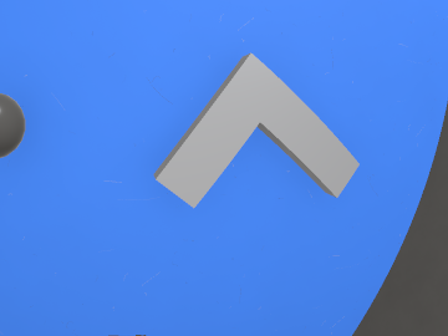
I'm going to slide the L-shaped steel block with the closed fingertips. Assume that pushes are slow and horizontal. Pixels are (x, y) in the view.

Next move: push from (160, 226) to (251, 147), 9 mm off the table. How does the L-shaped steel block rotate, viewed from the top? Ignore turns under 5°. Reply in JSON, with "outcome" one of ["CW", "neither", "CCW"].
{"outcome": "neither"}
